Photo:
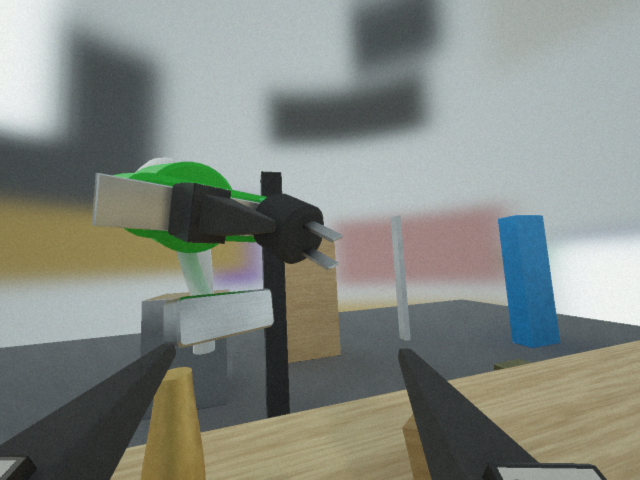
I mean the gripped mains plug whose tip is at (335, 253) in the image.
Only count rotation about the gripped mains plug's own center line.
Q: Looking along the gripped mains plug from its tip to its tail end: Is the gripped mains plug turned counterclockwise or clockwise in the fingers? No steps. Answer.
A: counterclockwise
